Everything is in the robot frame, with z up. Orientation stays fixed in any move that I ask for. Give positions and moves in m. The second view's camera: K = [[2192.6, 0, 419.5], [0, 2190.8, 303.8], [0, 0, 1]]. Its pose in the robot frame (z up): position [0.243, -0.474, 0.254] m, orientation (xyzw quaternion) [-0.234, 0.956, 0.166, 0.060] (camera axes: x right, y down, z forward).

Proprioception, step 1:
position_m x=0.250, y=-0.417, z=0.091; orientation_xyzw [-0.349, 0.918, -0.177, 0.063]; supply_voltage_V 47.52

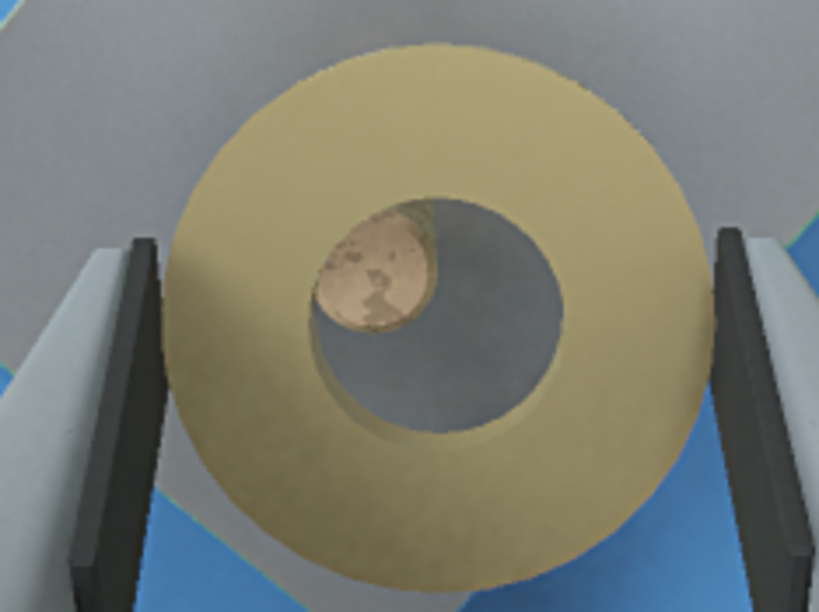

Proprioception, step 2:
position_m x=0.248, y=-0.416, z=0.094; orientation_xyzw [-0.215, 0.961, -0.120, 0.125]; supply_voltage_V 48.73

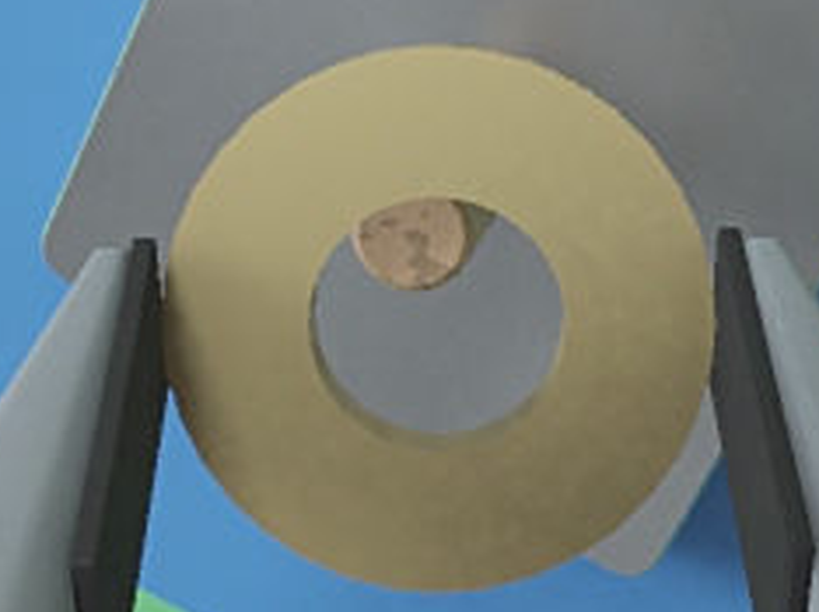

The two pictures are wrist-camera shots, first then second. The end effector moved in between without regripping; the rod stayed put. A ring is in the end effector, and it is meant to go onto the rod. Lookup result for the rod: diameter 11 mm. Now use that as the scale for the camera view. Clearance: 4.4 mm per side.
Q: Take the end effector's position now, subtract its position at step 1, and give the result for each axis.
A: x=-0.002, y=0.001, z=0.003

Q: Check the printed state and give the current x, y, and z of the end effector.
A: x=0.248, y=-0.416, z=0.094

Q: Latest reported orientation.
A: [-0.215, 0.961, -0.120, 0.125]

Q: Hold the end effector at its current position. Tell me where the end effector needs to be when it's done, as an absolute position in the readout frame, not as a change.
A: x=0.248, y=-0.416, z=0.094
